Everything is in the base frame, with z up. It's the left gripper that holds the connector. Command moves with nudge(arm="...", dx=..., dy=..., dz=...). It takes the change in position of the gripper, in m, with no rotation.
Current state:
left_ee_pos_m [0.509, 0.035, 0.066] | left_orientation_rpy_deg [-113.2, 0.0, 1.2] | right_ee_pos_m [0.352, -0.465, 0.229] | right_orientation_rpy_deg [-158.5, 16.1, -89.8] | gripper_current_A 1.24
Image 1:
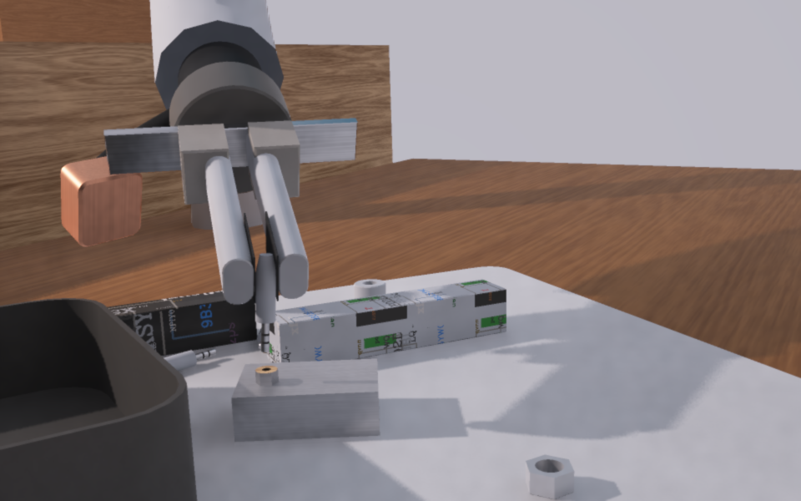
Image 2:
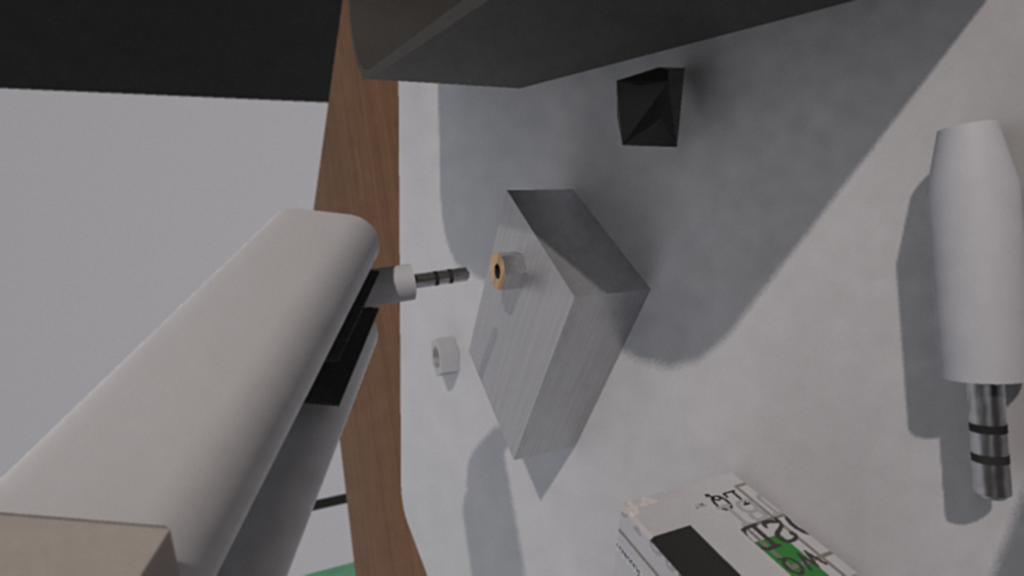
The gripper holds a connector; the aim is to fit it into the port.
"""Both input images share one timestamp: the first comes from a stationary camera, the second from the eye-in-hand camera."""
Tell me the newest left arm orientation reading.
[-113.2, 0.0, 1.2]

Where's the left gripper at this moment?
[0.509, 0.035, 0.066]

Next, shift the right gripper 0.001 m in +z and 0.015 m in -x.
nudge(arm="right", dx=-0.015, dy=0.000, dz=0.001)
